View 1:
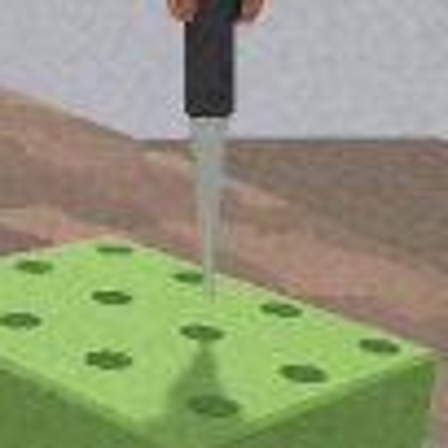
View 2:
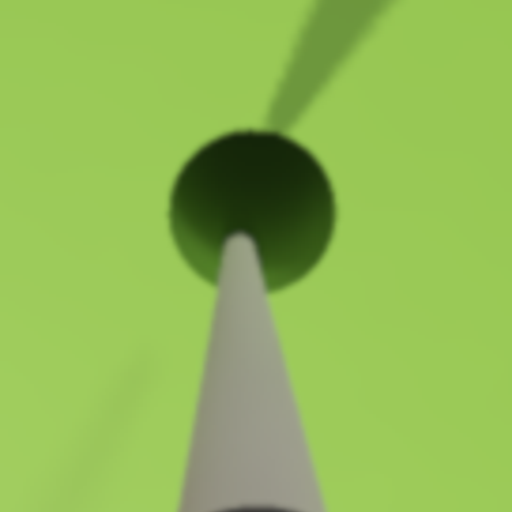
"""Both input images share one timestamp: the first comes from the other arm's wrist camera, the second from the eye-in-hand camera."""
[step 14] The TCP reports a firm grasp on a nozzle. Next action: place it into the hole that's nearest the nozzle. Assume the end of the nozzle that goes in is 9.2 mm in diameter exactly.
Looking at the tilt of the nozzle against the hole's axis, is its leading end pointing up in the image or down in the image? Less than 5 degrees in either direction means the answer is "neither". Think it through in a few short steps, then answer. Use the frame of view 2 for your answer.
Leading end at (239, 249)
30 mm back along its center line: (249, 469)
If it were straight, that would be at (228, 397)
The difference has a component of 73.6 px down in the image
At about 17.81 px/mm, that's 73.6 / 17.81 = 4.1 mm
Its back end leans asin(4.1 / 30) = 8° that way, so its leading end points up in the image
Answer: Up

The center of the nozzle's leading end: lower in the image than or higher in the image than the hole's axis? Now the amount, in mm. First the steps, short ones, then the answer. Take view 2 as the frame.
Leading end at (239, 249), hole at (252, 213)
Gap along the axis ≈ 9.0 mm
Pushed straight in, it lands at (241, 213)
Its miss has a component of 0.2 px down in the image
Scale that way ≈ 15.02 px/mm
Offset = 0.2 / 15.02 = 0.0 mm
Answer: 0.0 mm

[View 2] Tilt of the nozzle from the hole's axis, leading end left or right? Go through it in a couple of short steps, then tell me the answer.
Leading end at (239, 249)
30 mm back along its center line: (249, 469)
If it were straight, that would be at (228, 397)
The difference has a component of 21.3 px right
At about 18.66 px/mm, that's 21.3 / 18.66 = 1.1 mm
Its back end leans asin(1.1 / 30) = 2° that way, so its leading end points left
Answer: Left

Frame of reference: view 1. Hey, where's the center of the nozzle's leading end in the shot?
(208, 298)

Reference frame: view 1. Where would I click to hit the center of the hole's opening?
(201, 332)

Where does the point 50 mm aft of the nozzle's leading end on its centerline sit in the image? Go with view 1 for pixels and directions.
(208, 91)

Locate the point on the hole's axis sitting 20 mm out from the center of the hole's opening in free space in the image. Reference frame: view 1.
(210, 254)

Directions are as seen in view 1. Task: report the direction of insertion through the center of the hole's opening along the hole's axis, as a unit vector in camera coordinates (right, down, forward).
[-0.10, 0.88, 0.46]

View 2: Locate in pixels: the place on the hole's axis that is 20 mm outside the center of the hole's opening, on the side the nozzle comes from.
(247, 297)

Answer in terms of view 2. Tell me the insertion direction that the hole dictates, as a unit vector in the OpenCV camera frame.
[0.04, -0.43, 0.90]

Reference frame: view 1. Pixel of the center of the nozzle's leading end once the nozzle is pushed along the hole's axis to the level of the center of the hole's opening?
(204, 332)

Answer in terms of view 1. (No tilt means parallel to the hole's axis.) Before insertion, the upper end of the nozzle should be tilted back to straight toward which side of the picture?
Right

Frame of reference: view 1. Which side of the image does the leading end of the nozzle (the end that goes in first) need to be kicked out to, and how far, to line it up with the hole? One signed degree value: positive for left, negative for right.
6°
